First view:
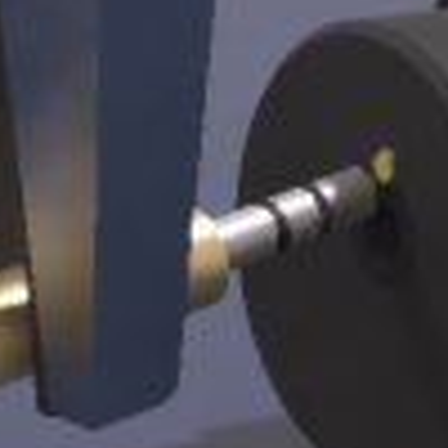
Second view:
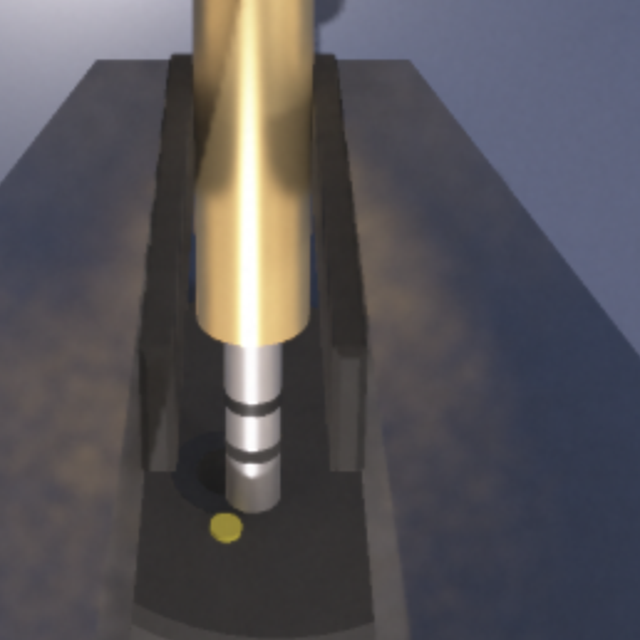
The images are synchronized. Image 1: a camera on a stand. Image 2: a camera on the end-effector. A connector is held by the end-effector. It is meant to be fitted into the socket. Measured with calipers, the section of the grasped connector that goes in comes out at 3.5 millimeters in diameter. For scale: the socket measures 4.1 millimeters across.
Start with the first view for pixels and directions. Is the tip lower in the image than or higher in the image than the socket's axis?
Higher

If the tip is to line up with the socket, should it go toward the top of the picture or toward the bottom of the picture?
Down

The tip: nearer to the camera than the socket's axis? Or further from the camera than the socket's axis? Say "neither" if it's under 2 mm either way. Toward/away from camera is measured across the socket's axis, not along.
neither

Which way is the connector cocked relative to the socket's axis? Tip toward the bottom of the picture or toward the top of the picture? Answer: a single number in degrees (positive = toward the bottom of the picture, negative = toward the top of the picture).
-11

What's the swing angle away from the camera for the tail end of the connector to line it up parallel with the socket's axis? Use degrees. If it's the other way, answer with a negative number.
1

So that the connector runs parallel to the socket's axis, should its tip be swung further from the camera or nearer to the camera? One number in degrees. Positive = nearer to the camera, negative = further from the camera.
1
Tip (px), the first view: [366, 190]
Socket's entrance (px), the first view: [383, 234]
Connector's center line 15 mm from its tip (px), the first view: [182, 260]
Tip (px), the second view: [253, 501]
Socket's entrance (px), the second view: [227, 472]
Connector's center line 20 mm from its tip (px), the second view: [253, 228]
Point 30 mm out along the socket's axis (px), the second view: [269, 98]
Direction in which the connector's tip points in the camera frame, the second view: [0.00, 0.92, 0.39]
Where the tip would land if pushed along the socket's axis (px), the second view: [252, 505]
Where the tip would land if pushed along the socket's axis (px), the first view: [371, 189]

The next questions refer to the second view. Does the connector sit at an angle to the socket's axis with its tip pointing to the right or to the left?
Right

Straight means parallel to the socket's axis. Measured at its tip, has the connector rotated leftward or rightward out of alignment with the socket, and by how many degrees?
Rightward, 6°
